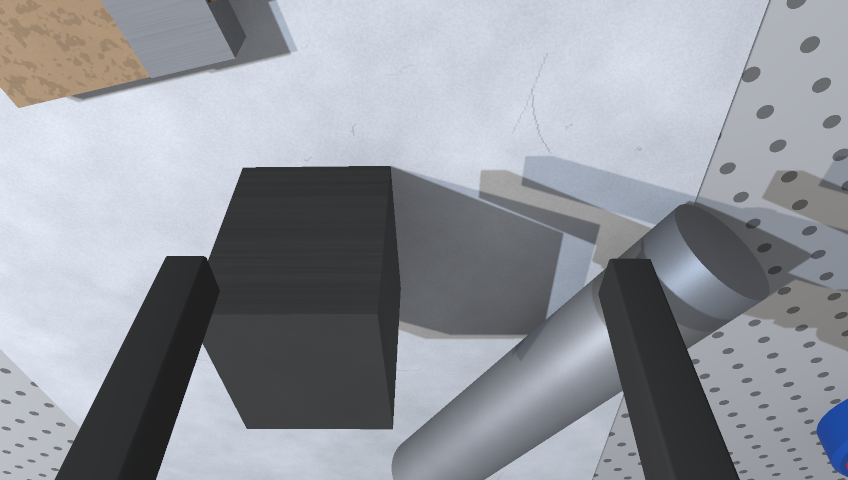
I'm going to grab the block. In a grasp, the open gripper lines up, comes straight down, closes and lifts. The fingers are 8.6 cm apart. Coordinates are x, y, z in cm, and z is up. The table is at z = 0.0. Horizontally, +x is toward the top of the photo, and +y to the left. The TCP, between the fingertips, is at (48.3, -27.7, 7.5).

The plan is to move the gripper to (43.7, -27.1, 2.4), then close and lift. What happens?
A finger hits the block on the way in.
